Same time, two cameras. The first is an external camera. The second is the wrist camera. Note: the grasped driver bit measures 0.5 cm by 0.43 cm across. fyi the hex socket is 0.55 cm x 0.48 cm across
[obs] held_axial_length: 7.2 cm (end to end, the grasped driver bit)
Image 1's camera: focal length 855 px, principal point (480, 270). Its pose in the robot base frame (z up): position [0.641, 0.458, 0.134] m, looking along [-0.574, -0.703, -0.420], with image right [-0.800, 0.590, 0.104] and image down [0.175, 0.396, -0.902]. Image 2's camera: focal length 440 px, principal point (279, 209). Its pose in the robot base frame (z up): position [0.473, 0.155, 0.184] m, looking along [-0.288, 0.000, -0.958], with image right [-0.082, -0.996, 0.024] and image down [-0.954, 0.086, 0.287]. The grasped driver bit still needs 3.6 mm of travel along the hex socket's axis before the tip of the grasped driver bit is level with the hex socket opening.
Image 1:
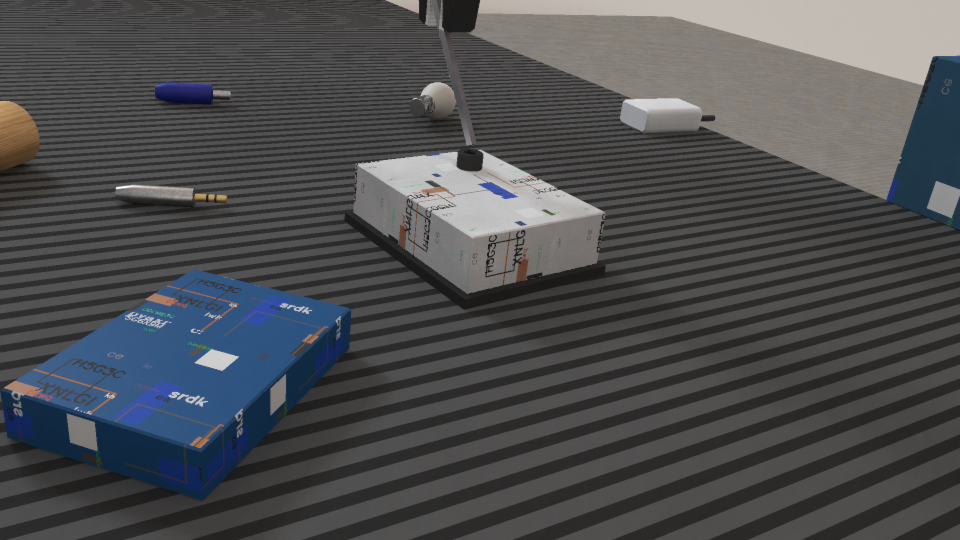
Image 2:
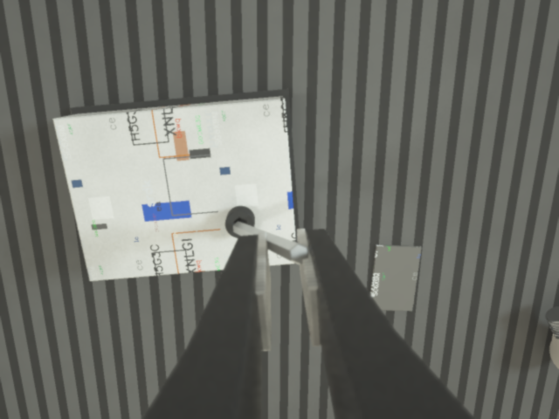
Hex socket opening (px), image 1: (470, 152)
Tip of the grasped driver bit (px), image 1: (471, 144)
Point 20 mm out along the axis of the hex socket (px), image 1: (475, 107)
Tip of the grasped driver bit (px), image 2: (238, 227)
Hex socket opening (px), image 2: (239, 224)
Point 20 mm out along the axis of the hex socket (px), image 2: (236, 243)
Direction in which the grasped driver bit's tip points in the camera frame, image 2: [-0.27, -0.04, 0.96]
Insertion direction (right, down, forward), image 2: [-0.02, -0.29, 0.96]
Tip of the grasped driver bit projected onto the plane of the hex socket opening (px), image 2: (239, 224)
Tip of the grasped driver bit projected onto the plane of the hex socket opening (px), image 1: (470, 152)
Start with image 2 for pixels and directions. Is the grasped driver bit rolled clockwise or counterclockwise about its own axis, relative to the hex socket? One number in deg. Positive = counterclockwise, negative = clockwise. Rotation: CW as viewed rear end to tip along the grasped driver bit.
0
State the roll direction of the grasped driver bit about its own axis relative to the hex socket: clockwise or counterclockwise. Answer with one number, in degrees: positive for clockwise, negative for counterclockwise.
0
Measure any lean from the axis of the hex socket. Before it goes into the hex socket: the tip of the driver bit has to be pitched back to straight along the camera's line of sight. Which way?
Toward the lens
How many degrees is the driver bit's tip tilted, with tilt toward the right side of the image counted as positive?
-11°
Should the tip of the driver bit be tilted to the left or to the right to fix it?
The tip should be tilted to the right.
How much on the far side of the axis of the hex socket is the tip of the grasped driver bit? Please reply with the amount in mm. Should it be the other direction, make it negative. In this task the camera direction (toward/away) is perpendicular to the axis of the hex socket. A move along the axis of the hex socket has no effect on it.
0.0
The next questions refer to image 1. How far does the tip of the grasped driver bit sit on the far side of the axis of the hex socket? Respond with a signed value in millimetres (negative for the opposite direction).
-0.1
